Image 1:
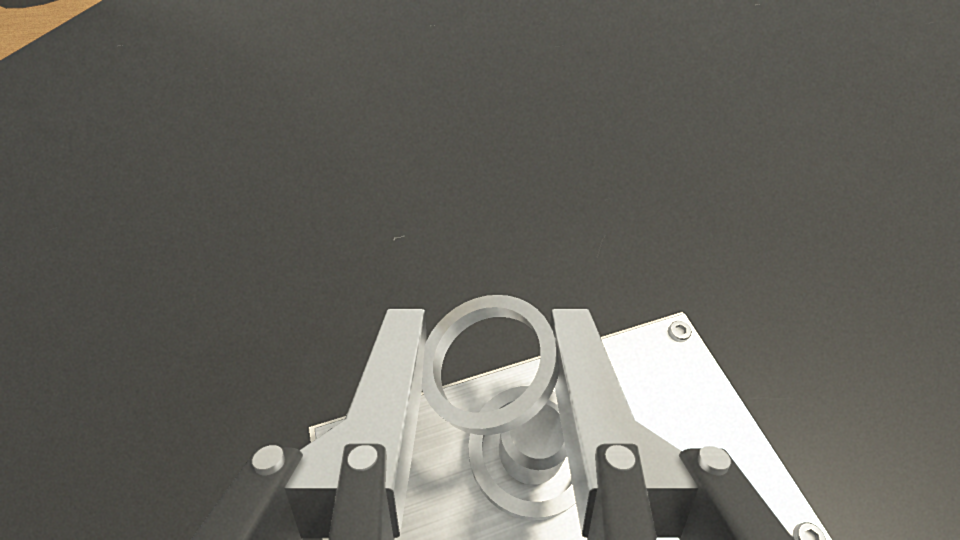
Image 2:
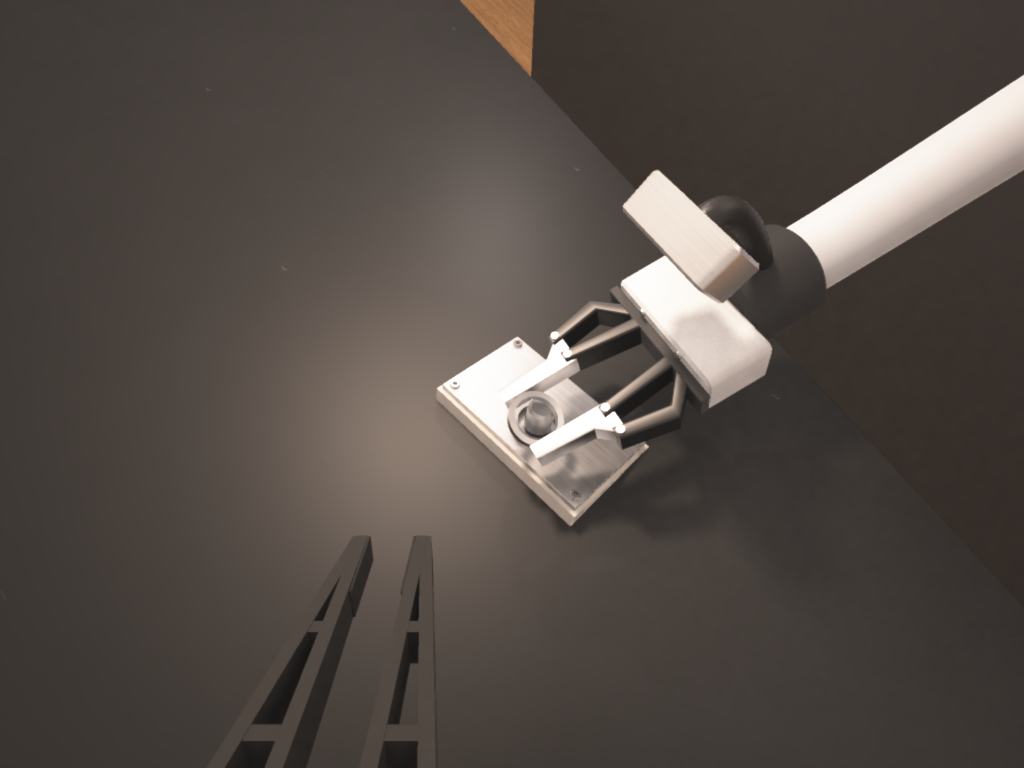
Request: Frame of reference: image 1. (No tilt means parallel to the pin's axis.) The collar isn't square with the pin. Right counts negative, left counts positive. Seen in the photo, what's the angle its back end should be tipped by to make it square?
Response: -18.4°
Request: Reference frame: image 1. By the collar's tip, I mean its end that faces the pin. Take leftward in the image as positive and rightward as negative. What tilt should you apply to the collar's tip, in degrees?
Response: 18.4°
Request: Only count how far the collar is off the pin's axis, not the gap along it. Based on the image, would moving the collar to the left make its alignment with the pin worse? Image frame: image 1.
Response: Yes
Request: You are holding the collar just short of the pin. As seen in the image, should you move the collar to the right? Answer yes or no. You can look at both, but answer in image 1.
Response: Yes
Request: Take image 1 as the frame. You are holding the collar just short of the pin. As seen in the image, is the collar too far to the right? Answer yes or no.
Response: No
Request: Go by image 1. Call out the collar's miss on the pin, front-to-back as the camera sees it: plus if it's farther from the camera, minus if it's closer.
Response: +10.8 mm
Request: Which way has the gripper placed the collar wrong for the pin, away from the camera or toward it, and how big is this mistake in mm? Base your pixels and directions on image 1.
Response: Away from the camera, 10.8 mm.
